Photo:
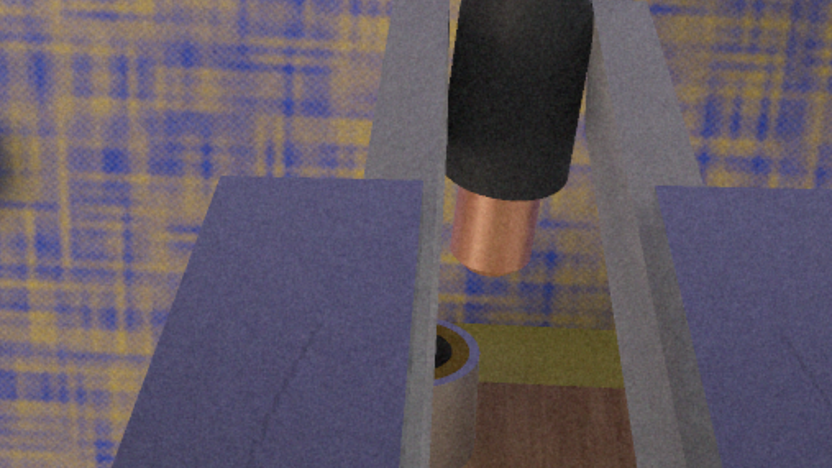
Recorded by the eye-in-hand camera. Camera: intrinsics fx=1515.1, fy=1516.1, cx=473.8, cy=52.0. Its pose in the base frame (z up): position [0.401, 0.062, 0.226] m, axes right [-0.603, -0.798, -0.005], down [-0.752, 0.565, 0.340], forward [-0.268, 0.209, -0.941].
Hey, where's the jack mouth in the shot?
(411, 350)
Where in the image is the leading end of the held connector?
(488, 260)
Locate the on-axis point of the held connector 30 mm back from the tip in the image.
(521, 52)
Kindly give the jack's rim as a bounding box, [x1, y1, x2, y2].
[370, 328, 452, 372]
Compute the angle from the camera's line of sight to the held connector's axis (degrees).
57°
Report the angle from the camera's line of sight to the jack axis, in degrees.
59°
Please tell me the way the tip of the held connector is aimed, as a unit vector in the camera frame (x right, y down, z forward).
[-0.13, 0.90, 0.43]
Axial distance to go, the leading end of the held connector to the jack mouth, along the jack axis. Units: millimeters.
18.2 mm
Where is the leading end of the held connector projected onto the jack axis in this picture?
(416, 230)
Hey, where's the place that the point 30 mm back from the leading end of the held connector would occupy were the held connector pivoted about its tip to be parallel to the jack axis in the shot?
(502, 41)
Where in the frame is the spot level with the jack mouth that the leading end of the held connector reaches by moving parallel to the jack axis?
(481, 382)
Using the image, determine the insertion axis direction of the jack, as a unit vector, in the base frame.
[-0.77, 0.64, 0.00]
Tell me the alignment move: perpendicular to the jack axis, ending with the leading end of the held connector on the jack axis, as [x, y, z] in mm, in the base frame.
[6.2, 7.4, -7.4]
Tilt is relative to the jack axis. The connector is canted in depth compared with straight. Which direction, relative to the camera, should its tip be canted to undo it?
Toward the camera
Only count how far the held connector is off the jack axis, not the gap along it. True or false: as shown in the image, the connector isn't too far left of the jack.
True
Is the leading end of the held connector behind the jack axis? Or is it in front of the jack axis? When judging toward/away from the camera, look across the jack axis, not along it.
In front
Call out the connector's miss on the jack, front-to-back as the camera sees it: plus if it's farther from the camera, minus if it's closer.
-7.4 mm
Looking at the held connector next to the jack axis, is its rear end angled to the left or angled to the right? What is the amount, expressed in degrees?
Right, 4°
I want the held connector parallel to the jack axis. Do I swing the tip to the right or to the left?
Right
